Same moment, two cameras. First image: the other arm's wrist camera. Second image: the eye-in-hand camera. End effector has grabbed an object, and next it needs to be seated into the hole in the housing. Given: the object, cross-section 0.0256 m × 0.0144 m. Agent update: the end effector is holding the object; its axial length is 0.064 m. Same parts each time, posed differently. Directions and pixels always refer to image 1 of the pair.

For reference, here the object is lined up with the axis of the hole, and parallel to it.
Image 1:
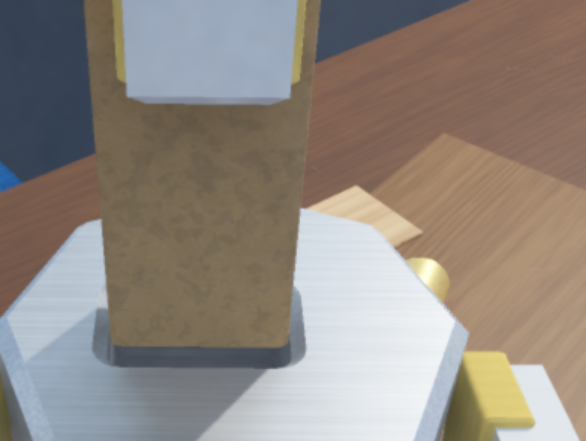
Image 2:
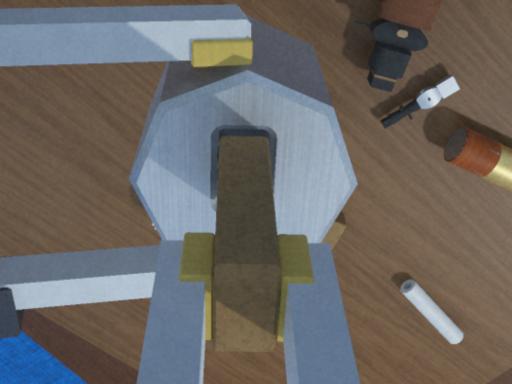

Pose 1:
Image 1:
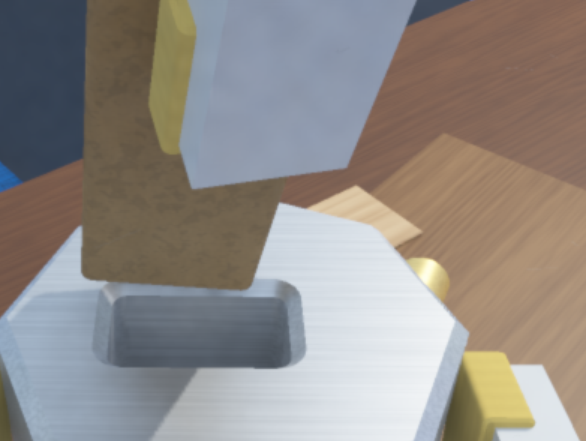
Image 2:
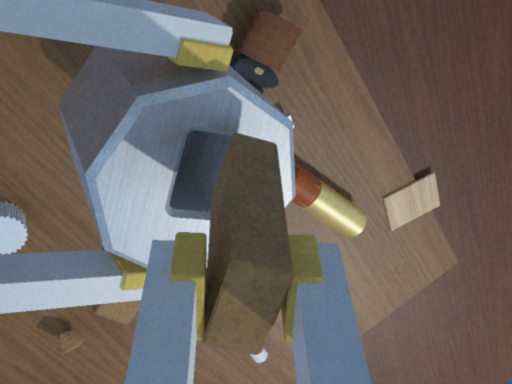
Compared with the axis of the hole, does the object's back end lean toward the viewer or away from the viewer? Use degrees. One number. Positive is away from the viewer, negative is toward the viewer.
-20
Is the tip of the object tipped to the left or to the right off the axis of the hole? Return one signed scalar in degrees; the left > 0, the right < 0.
6
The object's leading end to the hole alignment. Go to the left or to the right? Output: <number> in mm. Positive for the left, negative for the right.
-4.7
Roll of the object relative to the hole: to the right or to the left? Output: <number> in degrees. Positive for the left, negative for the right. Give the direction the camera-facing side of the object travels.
-1
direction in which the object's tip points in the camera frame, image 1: [-0.12, 0.44, 0.89]

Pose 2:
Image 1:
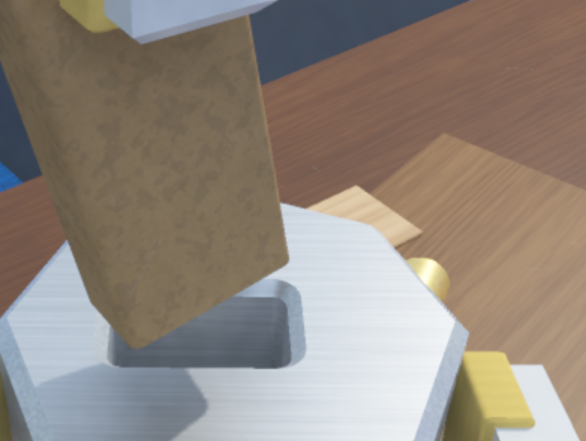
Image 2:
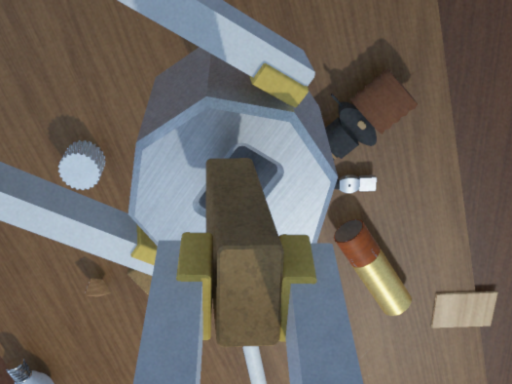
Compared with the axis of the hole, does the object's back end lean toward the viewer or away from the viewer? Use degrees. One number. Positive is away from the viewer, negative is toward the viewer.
-2
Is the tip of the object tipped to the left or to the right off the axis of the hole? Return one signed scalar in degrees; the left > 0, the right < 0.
-11
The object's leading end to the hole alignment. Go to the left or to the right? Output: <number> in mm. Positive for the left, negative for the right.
-1.4
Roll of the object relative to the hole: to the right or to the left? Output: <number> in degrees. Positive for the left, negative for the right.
-32
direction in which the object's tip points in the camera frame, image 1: [0.19, 0.68, 0.70]
